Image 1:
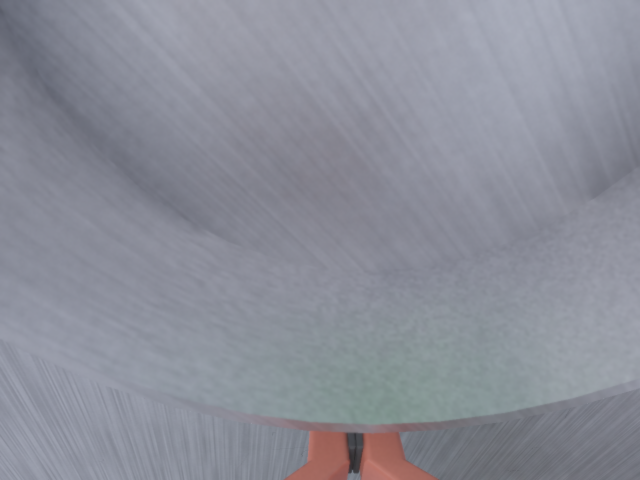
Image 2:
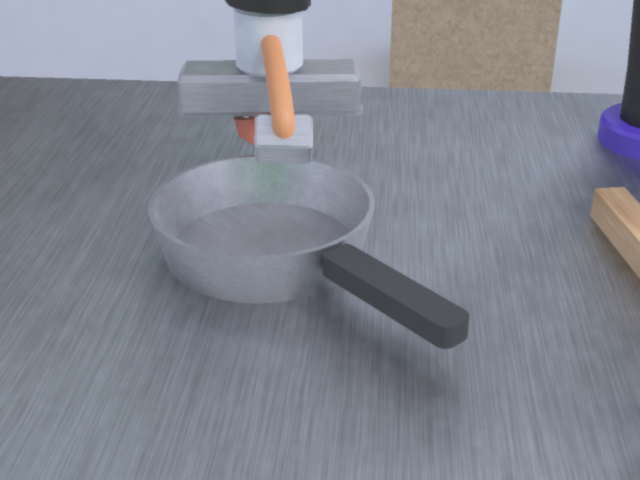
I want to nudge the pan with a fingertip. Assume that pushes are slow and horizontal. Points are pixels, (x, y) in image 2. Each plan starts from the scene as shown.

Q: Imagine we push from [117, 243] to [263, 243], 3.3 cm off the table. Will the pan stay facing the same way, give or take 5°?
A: No.

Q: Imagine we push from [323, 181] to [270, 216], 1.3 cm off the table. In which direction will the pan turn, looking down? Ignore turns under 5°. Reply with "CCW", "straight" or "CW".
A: CCW

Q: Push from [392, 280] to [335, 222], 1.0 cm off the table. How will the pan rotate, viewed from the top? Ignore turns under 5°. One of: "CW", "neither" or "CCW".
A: CCW

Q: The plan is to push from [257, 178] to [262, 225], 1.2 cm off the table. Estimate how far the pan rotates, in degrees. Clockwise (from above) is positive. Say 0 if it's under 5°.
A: 0

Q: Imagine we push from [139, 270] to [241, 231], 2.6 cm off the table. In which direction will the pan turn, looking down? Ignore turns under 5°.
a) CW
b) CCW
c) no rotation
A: c

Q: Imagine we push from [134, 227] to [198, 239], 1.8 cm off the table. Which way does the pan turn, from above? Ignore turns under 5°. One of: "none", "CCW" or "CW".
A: CCW

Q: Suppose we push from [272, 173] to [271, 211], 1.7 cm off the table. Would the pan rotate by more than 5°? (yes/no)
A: no

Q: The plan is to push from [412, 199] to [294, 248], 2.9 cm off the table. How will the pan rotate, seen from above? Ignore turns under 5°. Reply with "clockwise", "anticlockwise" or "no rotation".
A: clockwise

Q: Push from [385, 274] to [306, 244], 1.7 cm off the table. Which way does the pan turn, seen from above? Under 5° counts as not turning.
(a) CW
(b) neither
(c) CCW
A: b
